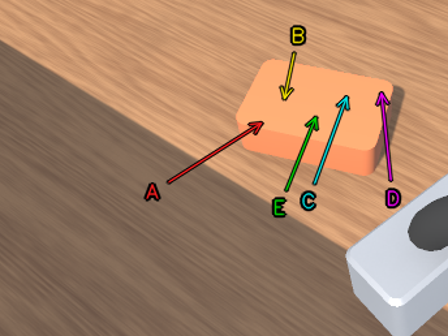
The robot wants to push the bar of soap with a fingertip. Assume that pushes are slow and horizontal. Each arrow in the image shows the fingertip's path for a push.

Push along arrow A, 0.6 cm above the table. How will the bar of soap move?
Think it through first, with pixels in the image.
The push goes from [168, 182] to [261, 123].
In the image, it goes mostly right.
The center of mass is at [316, 115]. Projected to the push's height, it's at [317, 121].
The push's line passes above the center of mass.
Pushing right, above the center of mass, turns it clockwise.
Answer: It slides, and turns clockwise by about 10° (seen from above).
